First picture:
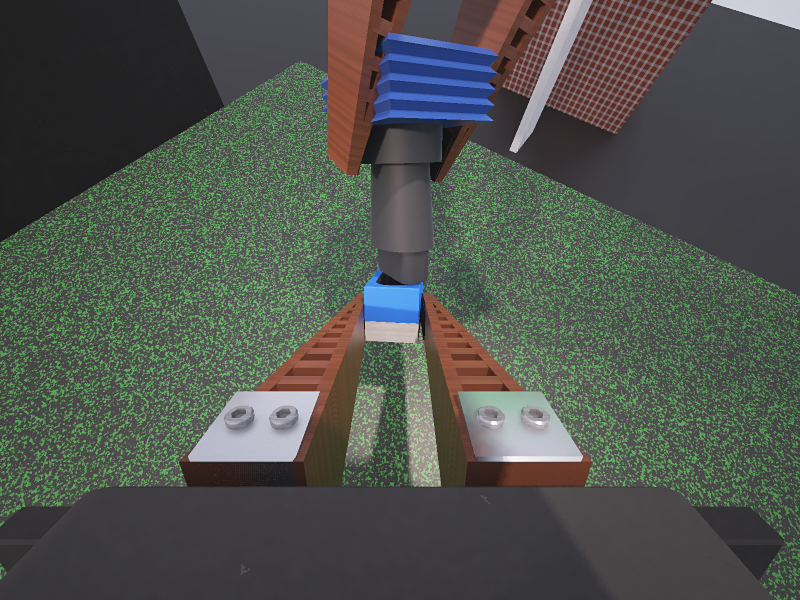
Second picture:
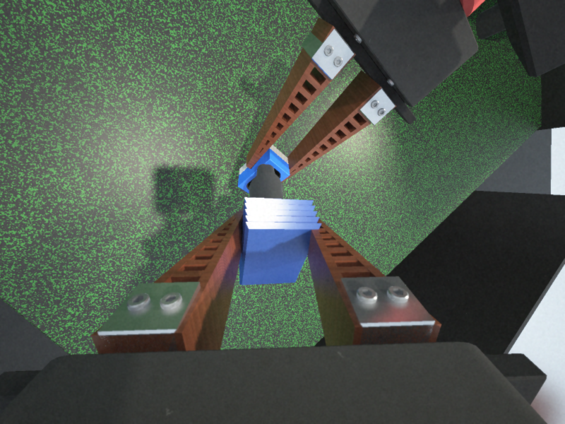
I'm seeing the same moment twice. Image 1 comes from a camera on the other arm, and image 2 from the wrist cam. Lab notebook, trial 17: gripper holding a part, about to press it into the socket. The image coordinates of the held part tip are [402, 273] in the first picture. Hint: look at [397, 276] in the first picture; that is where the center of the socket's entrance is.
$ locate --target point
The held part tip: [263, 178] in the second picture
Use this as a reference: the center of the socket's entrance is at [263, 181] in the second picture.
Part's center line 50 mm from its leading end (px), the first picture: [399, 148]
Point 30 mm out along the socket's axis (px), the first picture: [397, 207]
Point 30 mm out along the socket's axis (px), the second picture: [263, 208]
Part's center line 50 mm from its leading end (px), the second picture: [270, 225]
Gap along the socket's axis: 2 mm
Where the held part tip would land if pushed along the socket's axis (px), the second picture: [263, 177]
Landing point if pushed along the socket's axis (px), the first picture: [402, 278]
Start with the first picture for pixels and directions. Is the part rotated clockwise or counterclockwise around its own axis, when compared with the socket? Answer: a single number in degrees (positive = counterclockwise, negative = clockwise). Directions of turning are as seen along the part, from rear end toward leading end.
36
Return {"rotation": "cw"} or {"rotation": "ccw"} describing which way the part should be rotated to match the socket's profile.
{"rotation": "cw"}
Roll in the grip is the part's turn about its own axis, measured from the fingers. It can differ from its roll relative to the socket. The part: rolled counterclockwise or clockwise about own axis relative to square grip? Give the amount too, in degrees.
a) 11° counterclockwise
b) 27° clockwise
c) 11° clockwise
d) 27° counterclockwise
c
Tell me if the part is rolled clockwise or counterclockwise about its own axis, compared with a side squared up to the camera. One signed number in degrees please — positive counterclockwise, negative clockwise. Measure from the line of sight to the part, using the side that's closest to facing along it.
29
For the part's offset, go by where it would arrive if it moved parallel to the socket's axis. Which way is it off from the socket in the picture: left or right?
Right
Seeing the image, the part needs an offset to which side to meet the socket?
The left
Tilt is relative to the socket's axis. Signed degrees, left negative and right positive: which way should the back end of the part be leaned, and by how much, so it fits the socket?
+2°
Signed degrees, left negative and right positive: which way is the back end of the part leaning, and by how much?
-2°
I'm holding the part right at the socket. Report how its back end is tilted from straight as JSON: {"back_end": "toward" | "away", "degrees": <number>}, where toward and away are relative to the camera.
{"back_end": "toward", "degrees": 6}
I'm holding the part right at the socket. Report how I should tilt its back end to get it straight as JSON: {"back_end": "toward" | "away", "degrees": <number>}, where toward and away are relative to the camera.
{"back_end": "away", "degrees": 6}
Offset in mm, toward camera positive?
4 mm
